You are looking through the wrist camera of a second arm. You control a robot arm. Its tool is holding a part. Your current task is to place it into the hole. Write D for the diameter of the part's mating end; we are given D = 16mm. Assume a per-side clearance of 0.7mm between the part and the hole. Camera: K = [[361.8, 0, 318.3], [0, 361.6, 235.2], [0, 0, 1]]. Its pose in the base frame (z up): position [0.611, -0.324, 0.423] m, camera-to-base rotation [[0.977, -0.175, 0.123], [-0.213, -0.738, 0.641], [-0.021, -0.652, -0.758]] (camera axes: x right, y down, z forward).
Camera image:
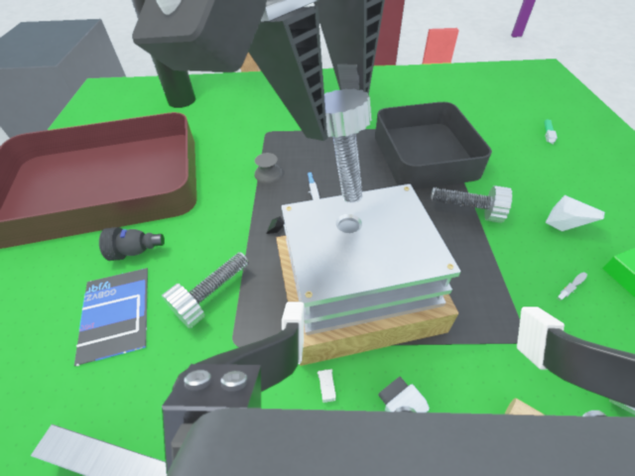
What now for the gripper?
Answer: Swing the part's rear end 9° right and 7° closer to the camera, pivoting on its tip. Shift the part 2 mm left and 10 mm closer to the camera. Then guide it straight in.

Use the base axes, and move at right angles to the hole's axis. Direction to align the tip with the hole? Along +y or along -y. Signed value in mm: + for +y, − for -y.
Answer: -9

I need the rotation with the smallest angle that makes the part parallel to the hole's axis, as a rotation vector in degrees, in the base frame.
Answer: [9, 7, 0]

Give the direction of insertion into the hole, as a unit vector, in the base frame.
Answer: [0.00, 0.00, -1.00]

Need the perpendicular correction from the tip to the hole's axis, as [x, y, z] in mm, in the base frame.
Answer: [-4.6, -8.8, 0.0]

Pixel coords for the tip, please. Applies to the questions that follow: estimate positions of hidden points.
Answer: x=352, y=197

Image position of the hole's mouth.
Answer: x=349, y=223

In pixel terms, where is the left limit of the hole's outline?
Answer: x=338, y=222

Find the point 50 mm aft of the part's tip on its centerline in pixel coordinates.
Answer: x=344, y=139

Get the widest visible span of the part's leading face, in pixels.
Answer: 18 px

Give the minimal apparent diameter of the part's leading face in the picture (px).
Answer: 11 px

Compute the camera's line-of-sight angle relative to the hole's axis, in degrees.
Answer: 43°

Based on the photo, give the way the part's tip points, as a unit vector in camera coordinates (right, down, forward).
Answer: [0.17, 0.74, 0.65]

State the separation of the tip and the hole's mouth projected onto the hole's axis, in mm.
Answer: 20 mm

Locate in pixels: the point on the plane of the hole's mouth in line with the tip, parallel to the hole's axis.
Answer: x=351, y=215
